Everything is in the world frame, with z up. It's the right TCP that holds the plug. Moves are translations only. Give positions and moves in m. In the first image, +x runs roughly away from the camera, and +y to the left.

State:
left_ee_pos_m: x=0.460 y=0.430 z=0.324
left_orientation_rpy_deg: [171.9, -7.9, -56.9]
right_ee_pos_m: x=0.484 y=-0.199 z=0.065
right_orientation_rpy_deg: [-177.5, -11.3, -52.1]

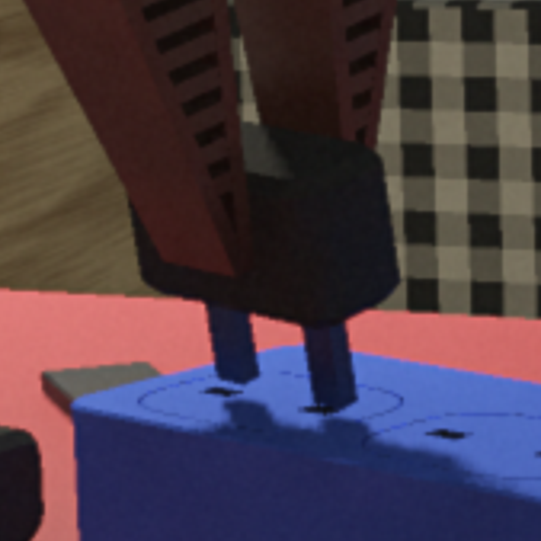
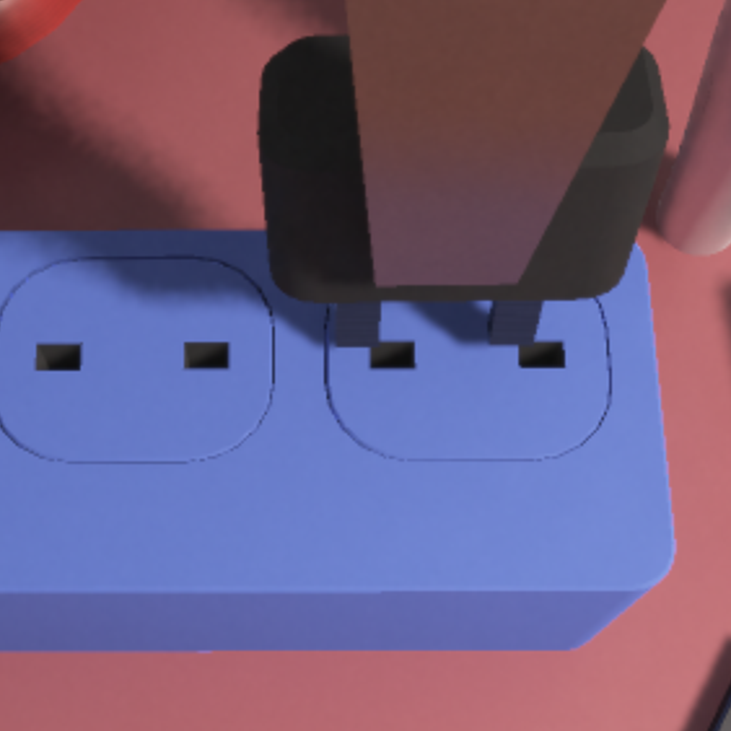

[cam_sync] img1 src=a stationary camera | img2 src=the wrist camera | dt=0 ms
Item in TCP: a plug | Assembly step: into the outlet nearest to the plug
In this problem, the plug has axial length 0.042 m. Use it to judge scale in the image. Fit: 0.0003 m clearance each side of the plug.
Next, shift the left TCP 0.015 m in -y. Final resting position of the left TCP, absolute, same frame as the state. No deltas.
x=0.460 y=0.415 z=0.324
